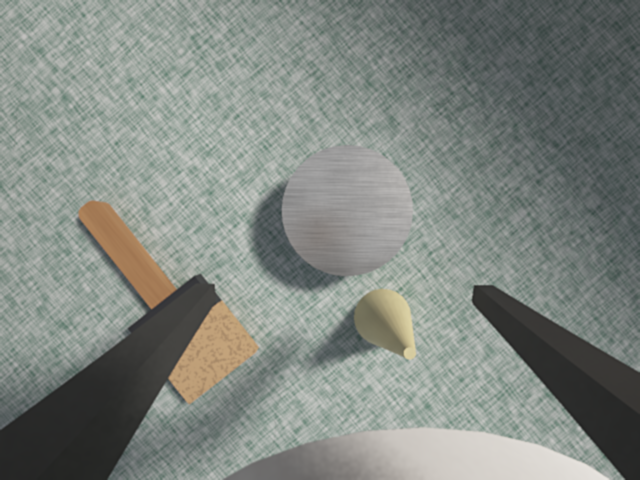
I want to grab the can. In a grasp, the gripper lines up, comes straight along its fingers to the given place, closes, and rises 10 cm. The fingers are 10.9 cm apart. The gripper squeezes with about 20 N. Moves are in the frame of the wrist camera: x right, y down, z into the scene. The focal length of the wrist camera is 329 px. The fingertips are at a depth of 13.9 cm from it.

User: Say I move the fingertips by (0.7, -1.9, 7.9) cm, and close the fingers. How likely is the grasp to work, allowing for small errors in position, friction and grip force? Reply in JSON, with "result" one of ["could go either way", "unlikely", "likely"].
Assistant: {"result": "could go either way"}

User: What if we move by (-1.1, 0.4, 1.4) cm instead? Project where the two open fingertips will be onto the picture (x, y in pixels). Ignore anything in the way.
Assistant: (200, 294) and (434, 295)

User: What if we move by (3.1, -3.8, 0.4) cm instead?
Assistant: (290, 203) and (541, 205)

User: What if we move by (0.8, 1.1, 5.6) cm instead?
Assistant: (259, 295) and (442, 296)

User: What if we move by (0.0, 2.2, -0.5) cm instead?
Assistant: (212, 347) and (477, 349)
